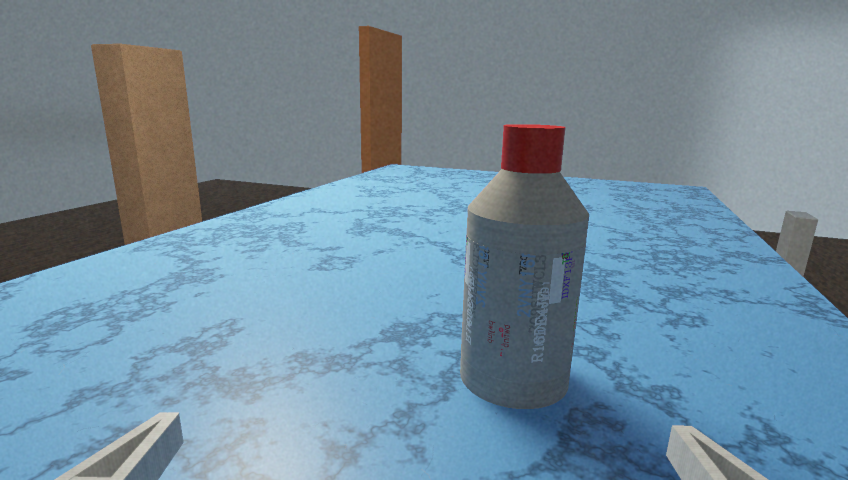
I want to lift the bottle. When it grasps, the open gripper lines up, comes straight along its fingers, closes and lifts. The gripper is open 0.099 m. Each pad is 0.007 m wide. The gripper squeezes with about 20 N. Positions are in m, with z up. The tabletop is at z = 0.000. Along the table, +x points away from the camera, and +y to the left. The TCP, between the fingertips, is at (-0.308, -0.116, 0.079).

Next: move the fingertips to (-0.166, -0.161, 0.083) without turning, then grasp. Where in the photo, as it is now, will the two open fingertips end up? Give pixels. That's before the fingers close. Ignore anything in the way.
(413, 228) and (618, 232)

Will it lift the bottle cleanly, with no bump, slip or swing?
Yes.

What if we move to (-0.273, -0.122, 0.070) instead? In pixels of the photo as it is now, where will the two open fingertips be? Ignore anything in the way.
(267, 372) and (624, 381)

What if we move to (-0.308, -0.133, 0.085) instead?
(262, 404) and (759, 416)

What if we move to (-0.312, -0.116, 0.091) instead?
(162, 391) and (691, 405)

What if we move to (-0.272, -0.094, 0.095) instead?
(153, 287) and (527, 295)

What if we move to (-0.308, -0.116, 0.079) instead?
(181, 430) and (668, 443)

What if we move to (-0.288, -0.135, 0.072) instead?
(299, 400) and (702, 410)

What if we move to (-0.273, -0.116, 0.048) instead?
(252, 439) and (592, 447)
